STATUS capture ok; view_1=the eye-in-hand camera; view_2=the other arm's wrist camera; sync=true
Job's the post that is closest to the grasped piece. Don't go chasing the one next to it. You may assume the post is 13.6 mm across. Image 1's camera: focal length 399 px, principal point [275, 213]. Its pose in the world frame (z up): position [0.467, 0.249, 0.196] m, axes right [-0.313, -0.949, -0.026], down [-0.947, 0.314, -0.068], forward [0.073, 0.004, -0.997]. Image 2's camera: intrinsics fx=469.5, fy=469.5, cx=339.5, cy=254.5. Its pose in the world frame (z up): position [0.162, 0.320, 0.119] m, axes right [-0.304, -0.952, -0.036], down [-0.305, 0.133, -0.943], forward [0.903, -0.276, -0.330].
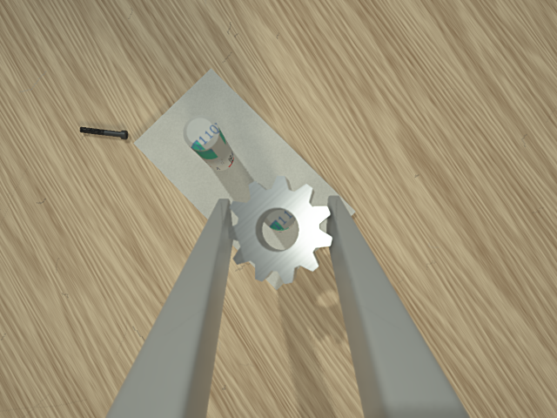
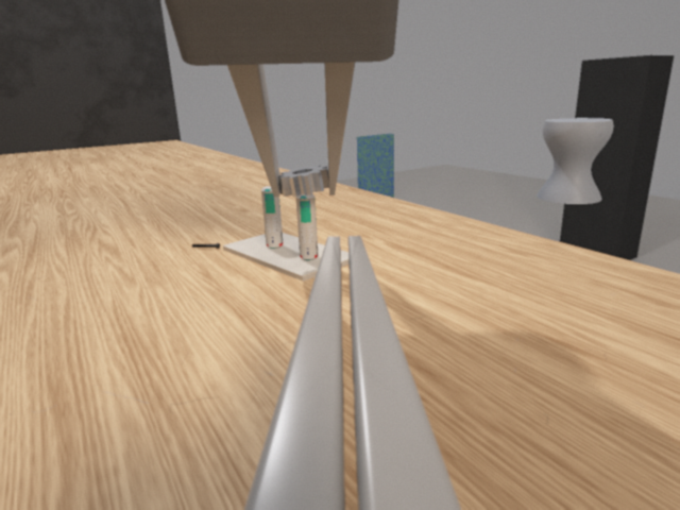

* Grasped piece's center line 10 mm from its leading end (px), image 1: [278, 229]

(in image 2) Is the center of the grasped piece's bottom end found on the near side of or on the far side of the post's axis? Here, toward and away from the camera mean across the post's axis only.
Near side

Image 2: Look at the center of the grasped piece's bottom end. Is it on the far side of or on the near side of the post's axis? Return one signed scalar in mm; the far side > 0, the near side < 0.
-7.0
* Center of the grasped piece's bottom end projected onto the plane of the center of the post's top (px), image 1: [282, 229]
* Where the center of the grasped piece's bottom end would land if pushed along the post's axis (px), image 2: [306, 196]
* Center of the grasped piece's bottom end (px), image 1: [282, 229]
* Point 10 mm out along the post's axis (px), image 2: [304, 180]
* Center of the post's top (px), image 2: [305, 194]
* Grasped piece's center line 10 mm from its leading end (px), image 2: [303, 175]
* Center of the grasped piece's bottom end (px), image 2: [305, 189]
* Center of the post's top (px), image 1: [279, 211]

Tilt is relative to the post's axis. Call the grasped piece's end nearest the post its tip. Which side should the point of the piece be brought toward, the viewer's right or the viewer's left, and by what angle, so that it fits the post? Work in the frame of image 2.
The viewer's left, 7°

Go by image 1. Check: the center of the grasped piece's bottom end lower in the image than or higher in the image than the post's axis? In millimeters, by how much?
6.9 mm lower

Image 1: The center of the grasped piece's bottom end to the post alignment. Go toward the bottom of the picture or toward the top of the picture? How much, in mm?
6.9 mm up
